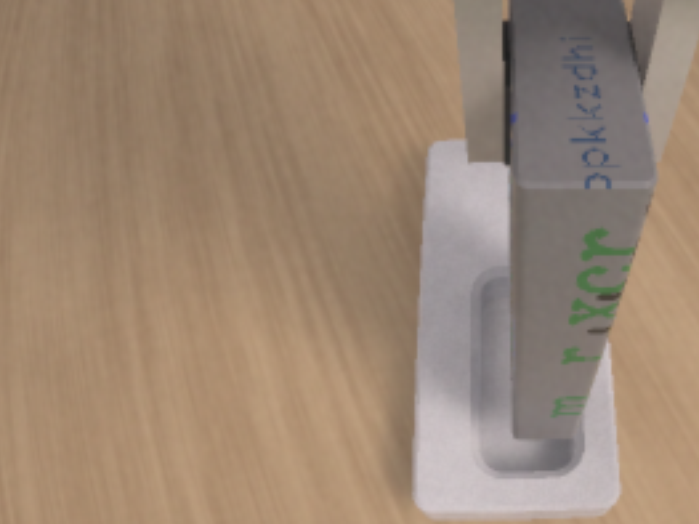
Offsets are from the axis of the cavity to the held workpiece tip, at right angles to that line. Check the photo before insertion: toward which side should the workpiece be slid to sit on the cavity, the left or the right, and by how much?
The left, 3 mm
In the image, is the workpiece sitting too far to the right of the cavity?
Yes
